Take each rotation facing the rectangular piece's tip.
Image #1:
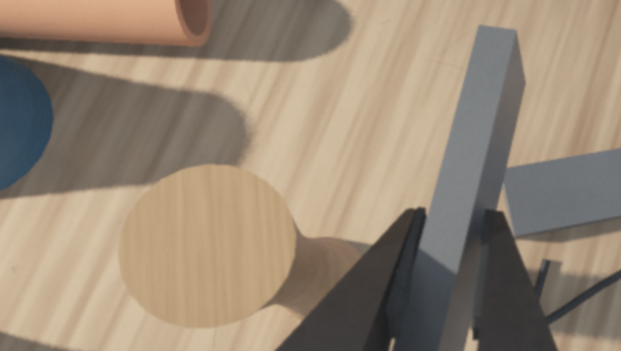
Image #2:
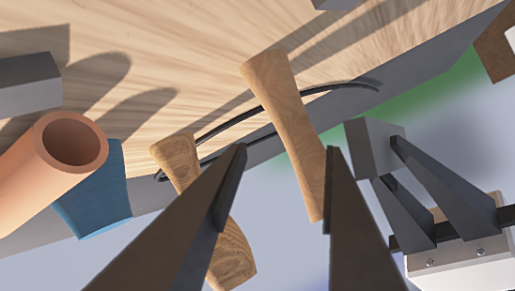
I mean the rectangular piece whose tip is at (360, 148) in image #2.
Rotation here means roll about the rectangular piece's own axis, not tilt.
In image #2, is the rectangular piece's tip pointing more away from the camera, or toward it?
toward
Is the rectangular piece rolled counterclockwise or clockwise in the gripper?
clockwise
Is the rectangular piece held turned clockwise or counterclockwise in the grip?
clockwise
